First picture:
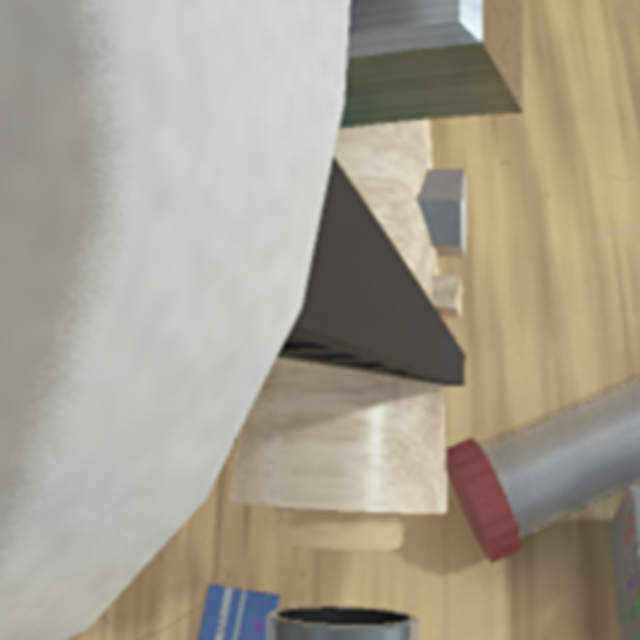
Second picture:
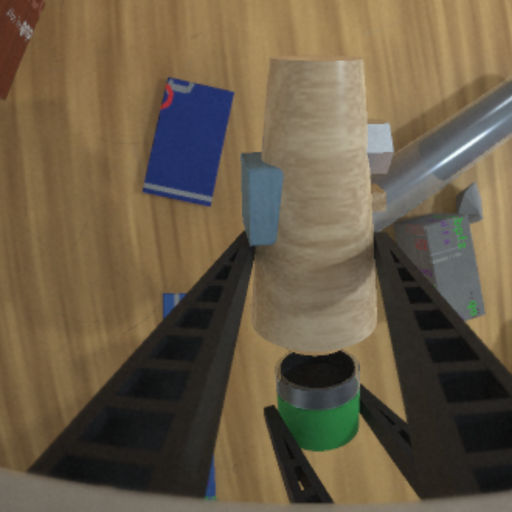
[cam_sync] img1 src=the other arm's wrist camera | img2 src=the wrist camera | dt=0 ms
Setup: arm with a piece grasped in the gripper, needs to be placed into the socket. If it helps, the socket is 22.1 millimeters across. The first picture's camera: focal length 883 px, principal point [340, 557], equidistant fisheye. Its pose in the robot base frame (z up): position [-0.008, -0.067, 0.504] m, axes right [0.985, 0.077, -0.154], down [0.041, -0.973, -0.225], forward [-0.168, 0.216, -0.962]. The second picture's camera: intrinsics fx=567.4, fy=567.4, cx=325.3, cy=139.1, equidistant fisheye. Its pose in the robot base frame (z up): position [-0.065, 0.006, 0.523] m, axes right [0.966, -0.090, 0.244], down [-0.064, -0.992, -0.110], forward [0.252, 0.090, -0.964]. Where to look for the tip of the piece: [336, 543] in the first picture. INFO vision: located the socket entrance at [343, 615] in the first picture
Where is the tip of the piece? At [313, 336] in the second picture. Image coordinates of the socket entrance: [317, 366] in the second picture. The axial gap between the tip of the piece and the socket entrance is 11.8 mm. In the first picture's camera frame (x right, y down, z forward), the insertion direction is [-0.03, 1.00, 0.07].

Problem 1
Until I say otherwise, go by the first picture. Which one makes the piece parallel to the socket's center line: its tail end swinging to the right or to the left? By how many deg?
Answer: 1° left
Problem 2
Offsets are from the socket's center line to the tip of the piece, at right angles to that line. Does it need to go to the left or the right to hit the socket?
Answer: right
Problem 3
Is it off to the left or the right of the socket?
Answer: left
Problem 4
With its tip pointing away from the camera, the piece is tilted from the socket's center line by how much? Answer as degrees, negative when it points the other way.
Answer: 1
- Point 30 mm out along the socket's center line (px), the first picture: [348, 432]
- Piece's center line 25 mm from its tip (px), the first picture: [344, 388]
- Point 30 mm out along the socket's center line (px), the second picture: [315, 276]
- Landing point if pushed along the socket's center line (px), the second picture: [314, 370]
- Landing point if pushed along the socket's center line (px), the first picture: [334, 616]
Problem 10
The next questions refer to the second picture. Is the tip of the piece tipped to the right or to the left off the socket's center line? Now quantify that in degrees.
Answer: 2° left
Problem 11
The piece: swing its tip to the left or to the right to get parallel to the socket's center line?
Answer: Right
